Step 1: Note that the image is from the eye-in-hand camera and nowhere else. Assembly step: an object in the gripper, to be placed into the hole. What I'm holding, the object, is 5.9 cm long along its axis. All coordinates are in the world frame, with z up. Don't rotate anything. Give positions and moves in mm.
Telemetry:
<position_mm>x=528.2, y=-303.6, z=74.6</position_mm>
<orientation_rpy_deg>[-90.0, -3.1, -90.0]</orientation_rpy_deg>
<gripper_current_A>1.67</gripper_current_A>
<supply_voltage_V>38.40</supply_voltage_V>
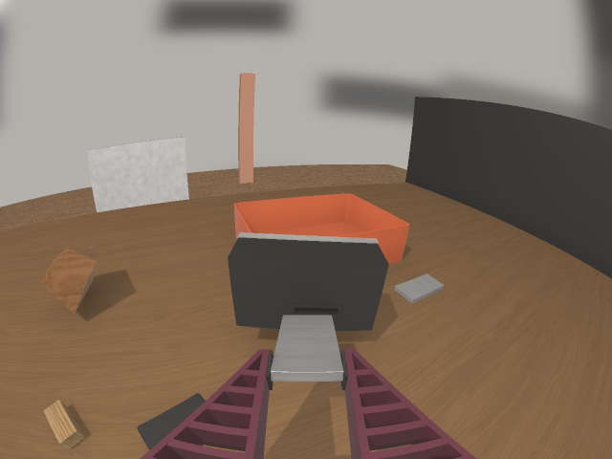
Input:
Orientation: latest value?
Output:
[-90.0, -3.1, -90.0]
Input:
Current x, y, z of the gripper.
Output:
x=528.2, y=-303.6, z=74.6
